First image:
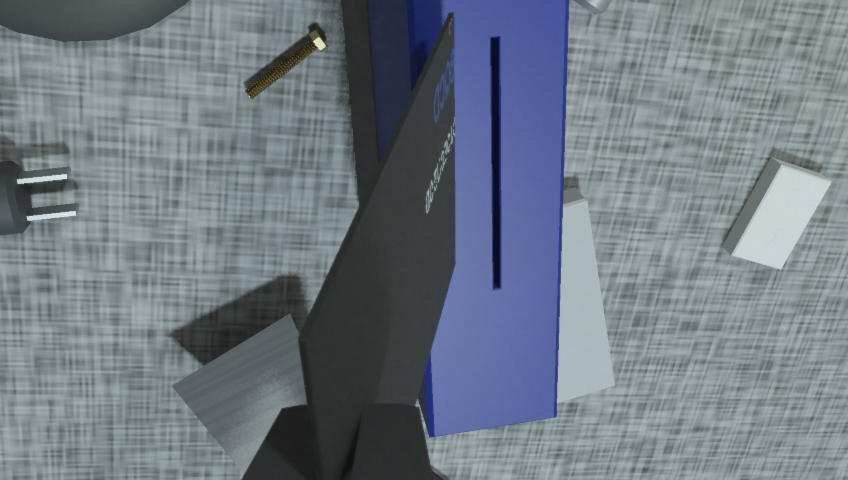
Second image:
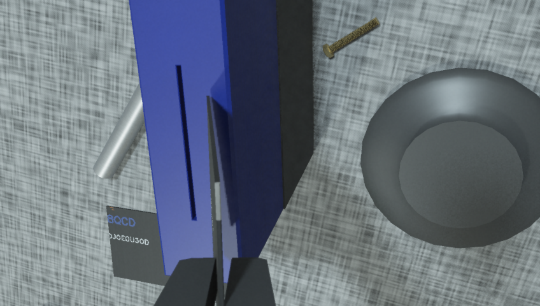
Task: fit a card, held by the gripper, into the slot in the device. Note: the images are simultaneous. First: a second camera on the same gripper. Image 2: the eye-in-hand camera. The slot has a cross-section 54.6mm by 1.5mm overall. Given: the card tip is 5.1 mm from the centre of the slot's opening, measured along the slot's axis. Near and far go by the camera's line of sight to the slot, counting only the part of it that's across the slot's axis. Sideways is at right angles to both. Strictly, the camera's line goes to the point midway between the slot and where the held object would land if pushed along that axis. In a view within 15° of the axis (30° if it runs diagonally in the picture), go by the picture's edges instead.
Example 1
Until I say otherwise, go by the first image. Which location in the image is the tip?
(452, 148)
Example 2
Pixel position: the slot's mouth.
(496, 172)
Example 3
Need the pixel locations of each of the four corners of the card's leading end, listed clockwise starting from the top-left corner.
(449, 19), (454, 19), (455, 257), (451, 256)
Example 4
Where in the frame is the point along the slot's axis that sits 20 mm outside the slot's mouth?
(524, 214)
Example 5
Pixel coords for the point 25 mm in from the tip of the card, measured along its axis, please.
(427, 221)
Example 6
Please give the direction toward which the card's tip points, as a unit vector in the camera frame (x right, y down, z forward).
[0.20, -0.57, 0.80]
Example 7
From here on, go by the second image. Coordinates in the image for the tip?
(211, 178)
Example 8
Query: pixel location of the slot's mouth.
(186, 147)
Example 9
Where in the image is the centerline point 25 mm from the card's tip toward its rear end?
(213, 206)
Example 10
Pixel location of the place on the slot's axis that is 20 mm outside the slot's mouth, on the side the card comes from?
(160, 172)
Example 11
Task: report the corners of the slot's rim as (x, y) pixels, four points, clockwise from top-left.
(176, 68), (180, 68), (196, 218), (192, 218)
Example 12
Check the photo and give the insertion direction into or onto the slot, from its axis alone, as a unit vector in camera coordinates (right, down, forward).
[0.26, -0.38, 0.89]
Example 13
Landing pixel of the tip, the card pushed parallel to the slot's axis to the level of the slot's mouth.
(216, 172)
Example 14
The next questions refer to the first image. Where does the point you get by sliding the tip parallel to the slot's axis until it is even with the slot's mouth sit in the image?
(447, 139)
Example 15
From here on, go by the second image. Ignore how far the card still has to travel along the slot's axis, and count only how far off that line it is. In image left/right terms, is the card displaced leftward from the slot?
No
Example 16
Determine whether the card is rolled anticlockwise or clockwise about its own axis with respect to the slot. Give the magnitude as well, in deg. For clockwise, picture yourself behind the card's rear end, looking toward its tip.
1 deg clockwise
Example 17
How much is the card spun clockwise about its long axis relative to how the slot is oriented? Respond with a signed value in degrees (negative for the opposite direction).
1
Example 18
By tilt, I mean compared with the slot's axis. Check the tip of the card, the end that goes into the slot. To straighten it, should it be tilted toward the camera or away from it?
Toward the camera
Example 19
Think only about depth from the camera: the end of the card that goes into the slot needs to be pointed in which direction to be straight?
Toward the camera
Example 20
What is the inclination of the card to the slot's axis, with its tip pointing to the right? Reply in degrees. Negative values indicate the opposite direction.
-11
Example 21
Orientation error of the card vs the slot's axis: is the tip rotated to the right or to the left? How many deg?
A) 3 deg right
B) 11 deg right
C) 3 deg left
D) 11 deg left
D
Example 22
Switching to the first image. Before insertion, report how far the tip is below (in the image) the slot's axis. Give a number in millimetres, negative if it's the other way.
-7.8
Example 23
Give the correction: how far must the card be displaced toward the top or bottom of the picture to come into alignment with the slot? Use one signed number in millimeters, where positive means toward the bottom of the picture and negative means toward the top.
+7.8 mm
